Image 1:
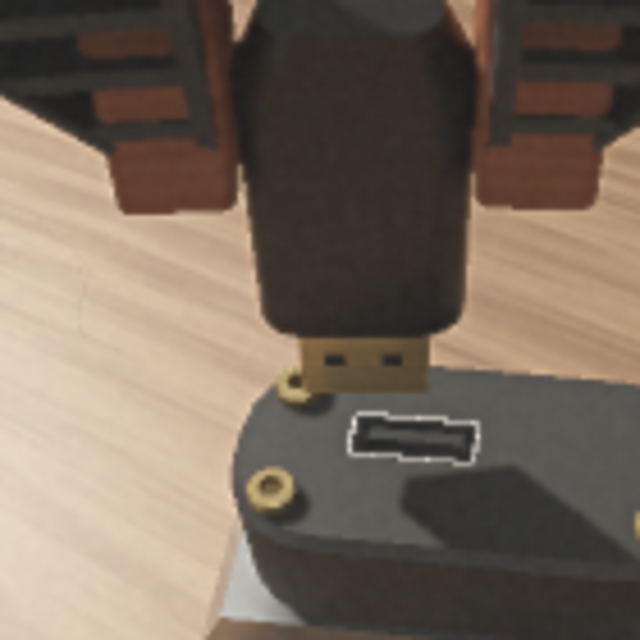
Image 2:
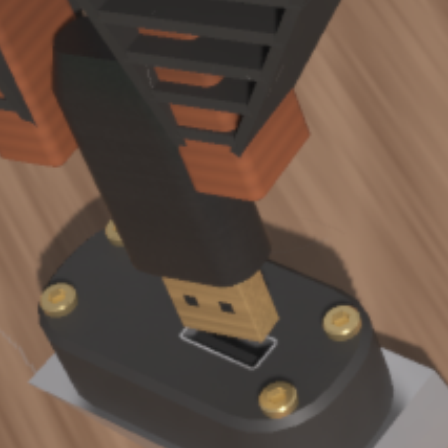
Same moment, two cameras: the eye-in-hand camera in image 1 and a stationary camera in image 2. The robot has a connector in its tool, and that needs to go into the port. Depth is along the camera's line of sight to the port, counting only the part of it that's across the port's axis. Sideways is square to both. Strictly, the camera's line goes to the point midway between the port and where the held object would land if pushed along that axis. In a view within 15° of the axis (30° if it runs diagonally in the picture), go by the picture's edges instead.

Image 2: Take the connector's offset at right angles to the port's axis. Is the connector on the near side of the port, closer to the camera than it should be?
Yes
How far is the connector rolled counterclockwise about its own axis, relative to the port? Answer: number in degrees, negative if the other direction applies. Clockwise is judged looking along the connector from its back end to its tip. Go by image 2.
9
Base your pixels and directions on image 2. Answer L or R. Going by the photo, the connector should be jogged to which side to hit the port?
L
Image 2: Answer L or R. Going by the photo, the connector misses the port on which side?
R
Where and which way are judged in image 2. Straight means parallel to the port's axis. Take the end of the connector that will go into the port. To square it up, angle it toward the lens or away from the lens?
Away from the lens
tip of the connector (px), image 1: (365, 376)
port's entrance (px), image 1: (413, 438)
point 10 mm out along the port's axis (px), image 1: (405, 372)
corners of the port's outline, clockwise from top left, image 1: (357, 415), (478, 424), (471, 462), (349, 452)
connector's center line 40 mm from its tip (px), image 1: (353, 68)
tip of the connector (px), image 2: (231, 323)
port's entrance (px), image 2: (228, 339)
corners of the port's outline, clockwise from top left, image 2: (203, 310), (276, 341), (253, 368), (181, 336)
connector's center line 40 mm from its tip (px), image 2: (127, 81)
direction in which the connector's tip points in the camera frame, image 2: [0.18, 0.73, 0.66]
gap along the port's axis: 7.4 mm
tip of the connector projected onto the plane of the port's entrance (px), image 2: (247, 358)
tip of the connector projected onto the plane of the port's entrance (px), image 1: (373, 423)
